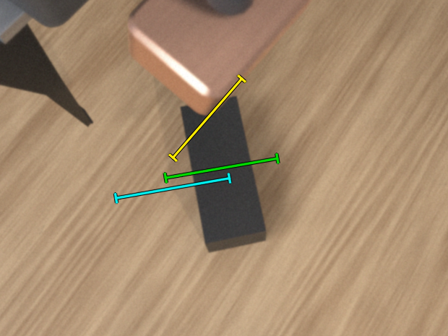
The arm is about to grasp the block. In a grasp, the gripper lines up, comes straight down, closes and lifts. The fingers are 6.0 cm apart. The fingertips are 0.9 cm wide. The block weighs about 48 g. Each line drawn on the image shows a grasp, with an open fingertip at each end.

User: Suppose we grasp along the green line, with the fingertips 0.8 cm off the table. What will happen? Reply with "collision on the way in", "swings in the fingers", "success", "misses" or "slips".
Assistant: success
